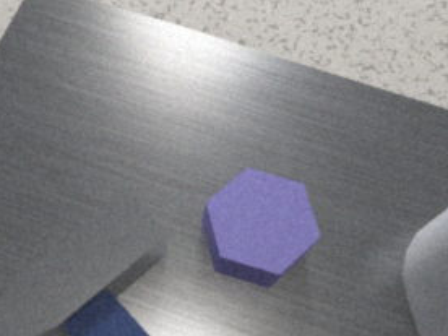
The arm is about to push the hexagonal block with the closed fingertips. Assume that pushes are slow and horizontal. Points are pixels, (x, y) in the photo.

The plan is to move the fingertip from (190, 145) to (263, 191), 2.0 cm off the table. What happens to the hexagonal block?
It slides, and turns clockwise by about 30° (seen from above).
